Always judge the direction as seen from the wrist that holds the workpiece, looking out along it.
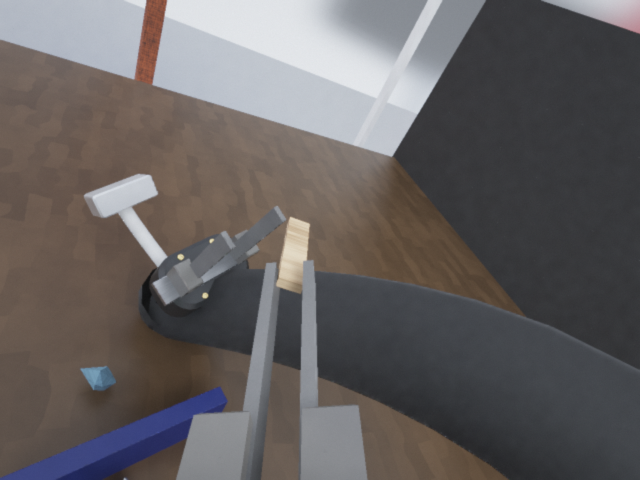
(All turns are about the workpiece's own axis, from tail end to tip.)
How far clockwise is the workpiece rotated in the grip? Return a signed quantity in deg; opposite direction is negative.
25
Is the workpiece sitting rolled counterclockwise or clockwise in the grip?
Clockwise
